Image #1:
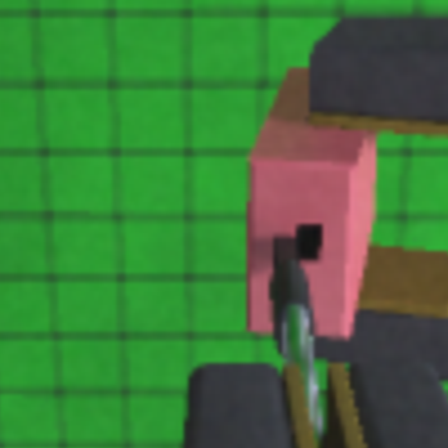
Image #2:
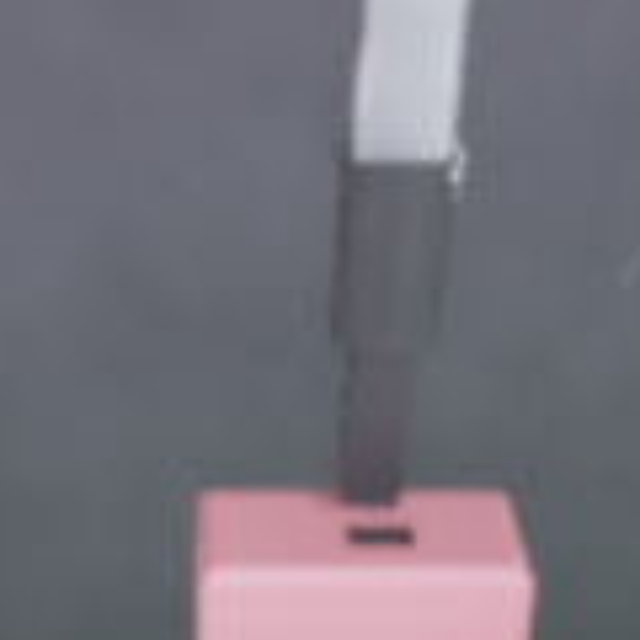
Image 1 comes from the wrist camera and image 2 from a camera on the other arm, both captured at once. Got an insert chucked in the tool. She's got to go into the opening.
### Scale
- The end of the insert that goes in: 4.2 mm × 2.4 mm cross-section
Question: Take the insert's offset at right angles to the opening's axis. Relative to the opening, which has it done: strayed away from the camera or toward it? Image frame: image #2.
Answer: away
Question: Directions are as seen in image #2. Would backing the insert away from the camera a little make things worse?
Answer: Yes
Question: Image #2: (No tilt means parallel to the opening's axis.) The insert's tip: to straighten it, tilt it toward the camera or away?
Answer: Toward, by 9°.
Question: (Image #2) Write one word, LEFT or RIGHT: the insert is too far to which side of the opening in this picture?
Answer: LEFT
